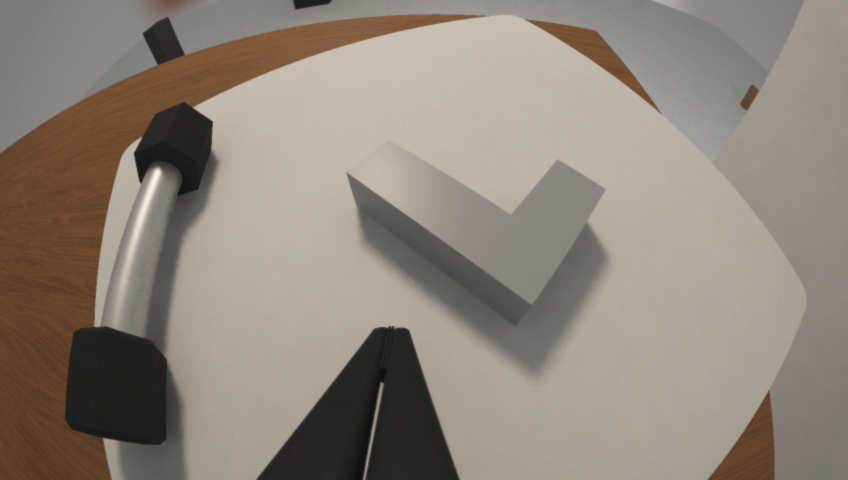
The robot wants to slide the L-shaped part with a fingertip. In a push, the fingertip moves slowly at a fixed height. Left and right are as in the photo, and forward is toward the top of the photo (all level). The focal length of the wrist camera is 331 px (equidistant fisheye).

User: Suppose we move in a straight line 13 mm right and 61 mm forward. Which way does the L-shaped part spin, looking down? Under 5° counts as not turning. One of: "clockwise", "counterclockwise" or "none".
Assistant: clockwise
